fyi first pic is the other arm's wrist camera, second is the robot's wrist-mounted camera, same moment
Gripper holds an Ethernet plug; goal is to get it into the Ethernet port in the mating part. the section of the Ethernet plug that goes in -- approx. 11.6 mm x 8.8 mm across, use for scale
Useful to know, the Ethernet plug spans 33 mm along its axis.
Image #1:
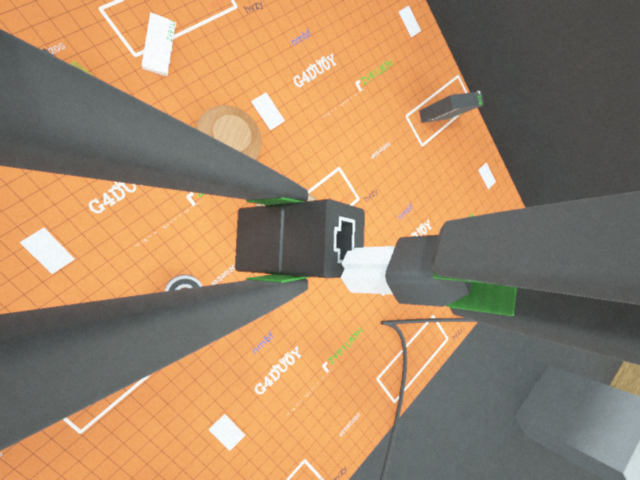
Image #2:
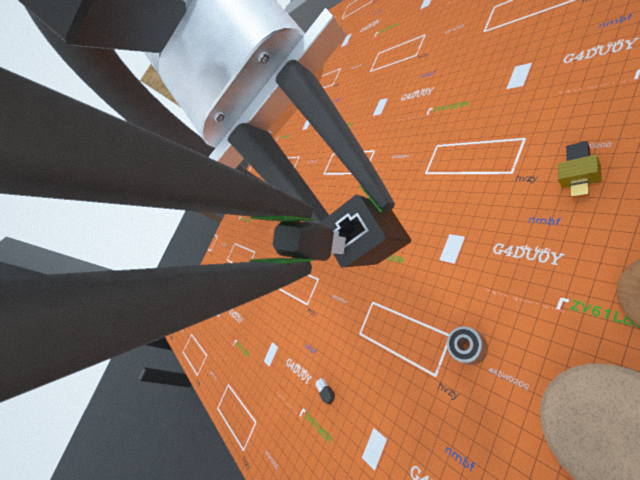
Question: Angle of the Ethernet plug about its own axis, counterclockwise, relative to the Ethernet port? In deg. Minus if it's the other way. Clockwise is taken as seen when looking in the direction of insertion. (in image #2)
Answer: -40

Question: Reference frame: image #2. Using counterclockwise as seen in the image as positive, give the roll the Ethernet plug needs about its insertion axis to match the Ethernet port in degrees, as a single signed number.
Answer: 40

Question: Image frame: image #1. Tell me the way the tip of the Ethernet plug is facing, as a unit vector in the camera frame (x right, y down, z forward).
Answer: [-0.79, 0.05, 0.61]

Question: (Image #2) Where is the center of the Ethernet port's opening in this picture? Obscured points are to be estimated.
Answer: [349, 231]

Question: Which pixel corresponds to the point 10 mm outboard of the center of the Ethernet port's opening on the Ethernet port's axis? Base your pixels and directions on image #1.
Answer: [376, 240]

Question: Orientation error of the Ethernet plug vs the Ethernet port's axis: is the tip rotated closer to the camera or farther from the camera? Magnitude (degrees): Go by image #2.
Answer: Farther, 1°

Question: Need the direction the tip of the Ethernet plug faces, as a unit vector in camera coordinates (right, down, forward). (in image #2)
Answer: [0.47, 0.07, 0.88]

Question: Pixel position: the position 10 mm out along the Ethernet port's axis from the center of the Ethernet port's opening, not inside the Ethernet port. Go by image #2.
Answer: [338, 229]

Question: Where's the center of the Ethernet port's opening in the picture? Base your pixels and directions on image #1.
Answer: [346, 240]

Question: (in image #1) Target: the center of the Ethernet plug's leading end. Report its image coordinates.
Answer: [352, 269]

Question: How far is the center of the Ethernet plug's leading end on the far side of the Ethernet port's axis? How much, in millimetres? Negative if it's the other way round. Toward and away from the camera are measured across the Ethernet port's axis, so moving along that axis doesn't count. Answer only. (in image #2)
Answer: +7

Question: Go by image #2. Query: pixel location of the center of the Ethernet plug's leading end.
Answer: [331, 244]

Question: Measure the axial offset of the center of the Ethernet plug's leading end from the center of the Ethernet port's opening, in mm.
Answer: 2 mm

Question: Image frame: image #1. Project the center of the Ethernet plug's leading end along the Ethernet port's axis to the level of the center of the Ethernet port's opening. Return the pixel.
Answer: [346, 269]

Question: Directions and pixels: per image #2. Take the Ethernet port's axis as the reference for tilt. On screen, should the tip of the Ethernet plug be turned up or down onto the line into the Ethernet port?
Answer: up

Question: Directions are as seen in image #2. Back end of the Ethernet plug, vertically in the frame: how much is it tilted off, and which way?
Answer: 2°, up

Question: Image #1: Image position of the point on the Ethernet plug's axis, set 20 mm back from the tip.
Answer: [416, 269]

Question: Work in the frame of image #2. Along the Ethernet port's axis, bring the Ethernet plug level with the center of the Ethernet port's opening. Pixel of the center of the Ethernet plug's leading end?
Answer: [334, 244]
